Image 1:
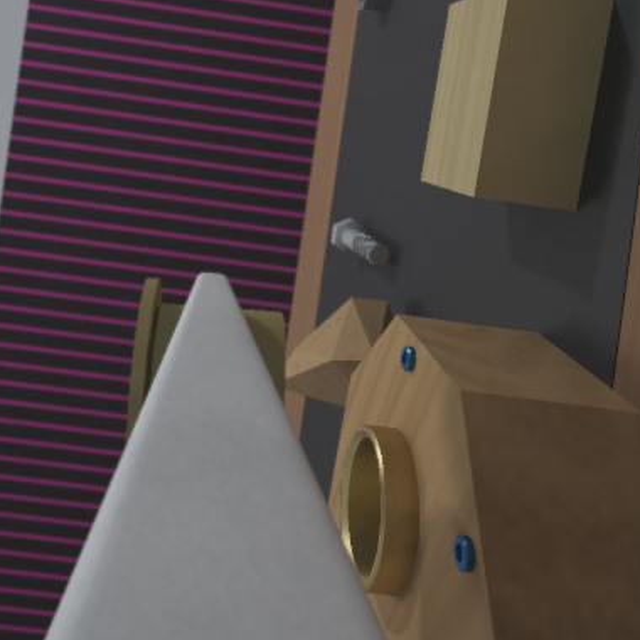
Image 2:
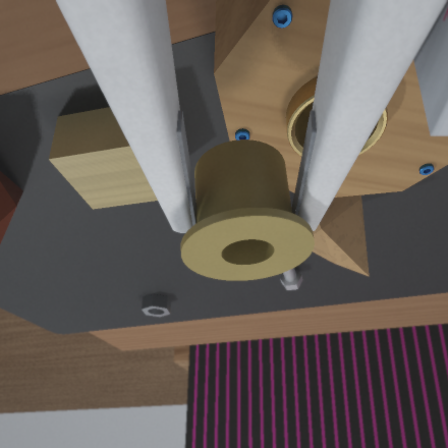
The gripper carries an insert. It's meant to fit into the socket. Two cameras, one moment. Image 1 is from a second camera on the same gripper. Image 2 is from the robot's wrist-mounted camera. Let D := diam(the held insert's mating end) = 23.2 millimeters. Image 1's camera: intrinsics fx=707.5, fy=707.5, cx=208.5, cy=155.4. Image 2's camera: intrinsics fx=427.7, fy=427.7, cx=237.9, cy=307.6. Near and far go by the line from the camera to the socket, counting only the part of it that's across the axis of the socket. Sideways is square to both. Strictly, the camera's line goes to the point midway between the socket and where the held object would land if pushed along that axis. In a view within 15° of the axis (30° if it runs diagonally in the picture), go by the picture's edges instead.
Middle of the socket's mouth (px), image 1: [359, 503]
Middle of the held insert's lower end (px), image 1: [277, 383]
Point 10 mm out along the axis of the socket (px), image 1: [307, 497]
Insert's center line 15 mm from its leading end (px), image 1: [187, 376]
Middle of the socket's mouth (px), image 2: [336, 129]
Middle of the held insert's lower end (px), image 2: [240, 172]
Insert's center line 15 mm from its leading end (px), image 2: [245, 223]
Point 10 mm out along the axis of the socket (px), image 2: [339, 157]
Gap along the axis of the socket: 21.2 mm
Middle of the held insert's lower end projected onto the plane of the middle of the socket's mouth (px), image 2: [240, 110]
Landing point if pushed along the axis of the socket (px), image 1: [401, 399]
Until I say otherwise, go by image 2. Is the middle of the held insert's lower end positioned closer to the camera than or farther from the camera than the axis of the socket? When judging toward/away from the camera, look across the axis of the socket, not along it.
Closer
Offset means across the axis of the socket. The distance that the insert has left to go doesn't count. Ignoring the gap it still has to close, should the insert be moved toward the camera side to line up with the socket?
No
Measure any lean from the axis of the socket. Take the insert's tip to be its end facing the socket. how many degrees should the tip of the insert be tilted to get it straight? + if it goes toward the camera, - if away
-2°
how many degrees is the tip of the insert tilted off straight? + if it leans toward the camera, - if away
+2°
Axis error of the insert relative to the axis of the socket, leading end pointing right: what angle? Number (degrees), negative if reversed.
-4
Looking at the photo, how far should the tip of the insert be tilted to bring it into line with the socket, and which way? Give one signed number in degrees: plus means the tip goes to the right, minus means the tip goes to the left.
4°
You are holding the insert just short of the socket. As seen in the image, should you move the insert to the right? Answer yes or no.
Yes
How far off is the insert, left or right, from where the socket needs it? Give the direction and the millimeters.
26.4 mm left
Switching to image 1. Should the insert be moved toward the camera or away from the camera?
away from the camera
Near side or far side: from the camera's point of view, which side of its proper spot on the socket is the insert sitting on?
Near side
